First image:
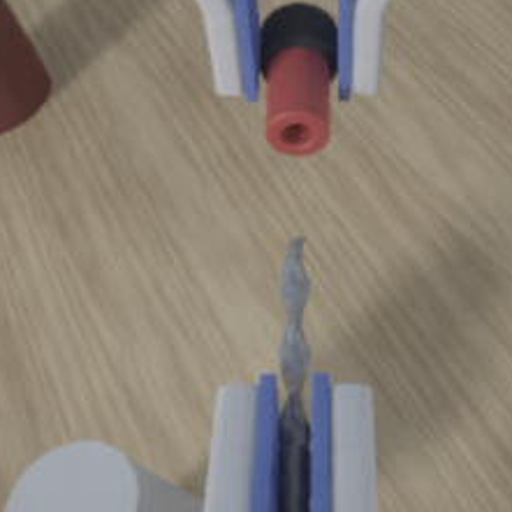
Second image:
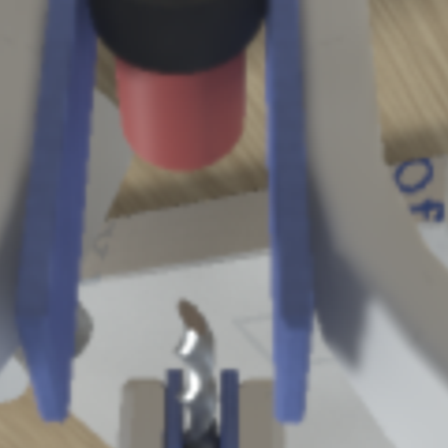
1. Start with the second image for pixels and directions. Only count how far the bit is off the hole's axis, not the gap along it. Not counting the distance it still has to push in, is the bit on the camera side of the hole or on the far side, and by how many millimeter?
On the camera side, 5 mm.
